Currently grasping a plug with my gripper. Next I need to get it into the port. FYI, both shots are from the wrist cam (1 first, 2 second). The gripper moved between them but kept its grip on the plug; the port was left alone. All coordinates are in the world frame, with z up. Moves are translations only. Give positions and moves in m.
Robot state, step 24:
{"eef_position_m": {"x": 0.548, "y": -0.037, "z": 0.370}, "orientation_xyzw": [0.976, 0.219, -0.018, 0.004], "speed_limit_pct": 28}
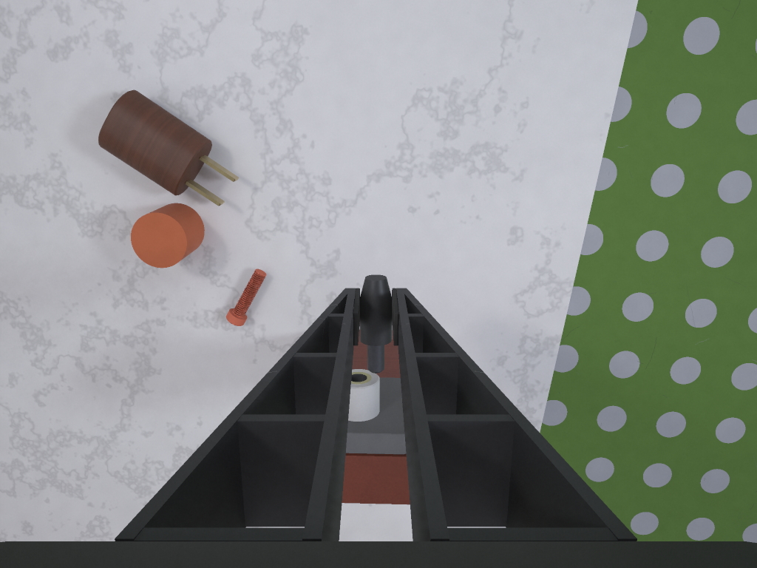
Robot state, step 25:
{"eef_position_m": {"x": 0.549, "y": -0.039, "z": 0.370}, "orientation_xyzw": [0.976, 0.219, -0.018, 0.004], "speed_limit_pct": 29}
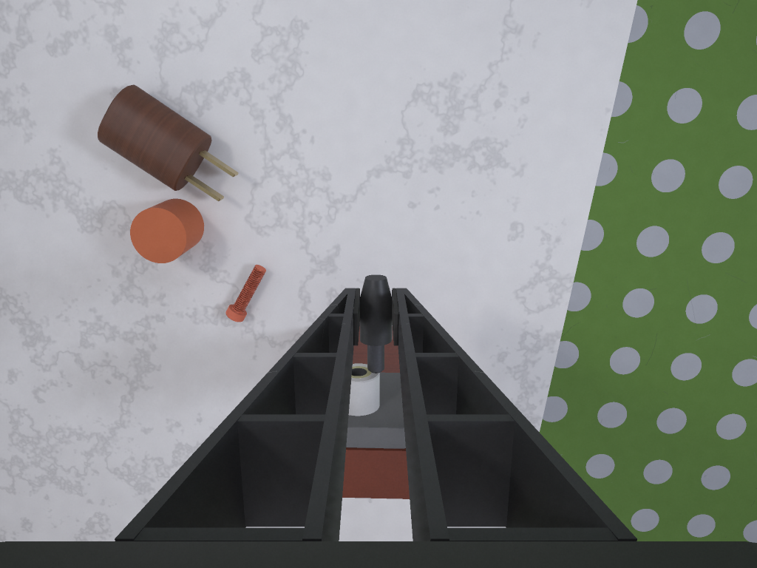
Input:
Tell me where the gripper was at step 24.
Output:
{"x": 0.548, "y": -0.037, "z": 0.370}
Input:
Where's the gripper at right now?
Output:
{"x": 0.549, "y": -0.039, "z": 0.370}
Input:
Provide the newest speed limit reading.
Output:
29%
